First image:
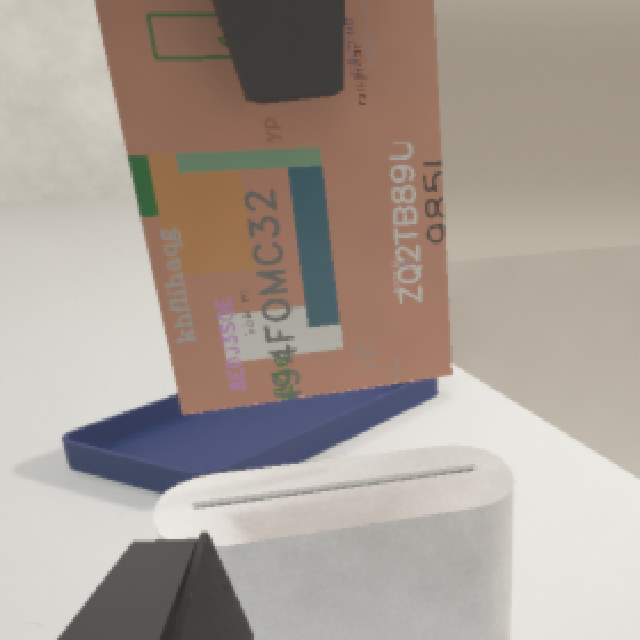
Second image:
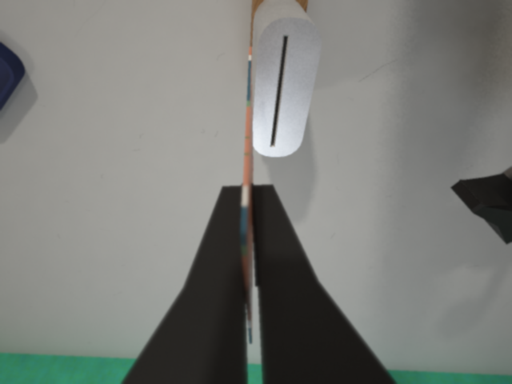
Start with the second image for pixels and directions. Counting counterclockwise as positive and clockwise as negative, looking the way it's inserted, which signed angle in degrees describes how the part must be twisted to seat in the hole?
-4°
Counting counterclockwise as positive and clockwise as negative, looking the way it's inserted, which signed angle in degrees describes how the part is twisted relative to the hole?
4°
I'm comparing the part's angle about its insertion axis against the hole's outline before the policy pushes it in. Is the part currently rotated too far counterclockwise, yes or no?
Yes.
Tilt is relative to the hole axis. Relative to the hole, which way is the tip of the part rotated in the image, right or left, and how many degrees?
Right, 3 degrees
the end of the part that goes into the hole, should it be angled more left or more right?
left
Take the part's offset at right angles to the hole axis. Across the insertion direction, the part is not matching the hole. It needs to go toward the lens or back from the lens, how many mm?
Back from the lens, 3 mm.
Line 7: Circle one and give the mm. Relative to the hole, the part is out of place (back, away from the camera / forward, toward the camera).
Forward, toward the camera, 3 mm
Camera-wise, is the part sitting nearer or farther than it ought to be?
nearer
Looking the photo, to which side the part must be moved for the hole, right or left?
Right
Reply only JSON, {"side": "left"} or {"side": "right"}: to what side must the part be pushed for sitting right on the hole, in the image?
{"side": "right"}
